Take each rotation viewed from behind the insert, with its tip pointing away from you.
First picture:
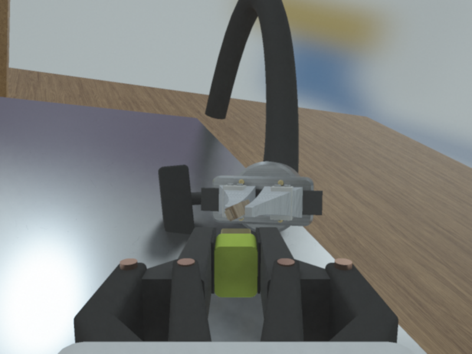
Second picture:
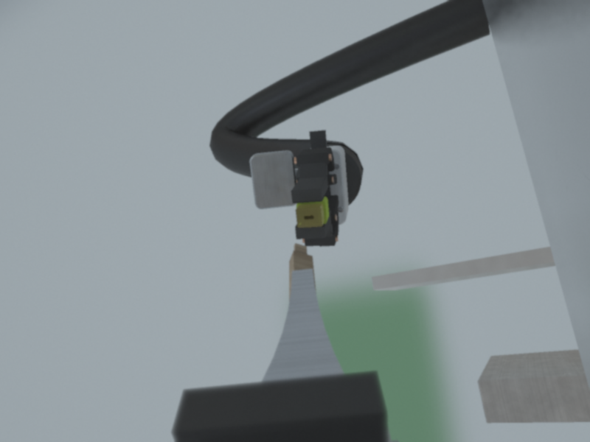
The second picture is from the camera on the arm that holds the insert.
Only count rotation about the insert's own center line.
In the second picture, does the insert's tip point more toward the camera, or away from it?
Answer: Away

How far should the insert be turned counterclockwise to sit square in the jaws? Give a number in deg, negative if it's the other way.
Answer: 26

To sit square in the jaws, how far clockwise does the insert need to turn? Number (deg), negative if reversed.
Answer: -26
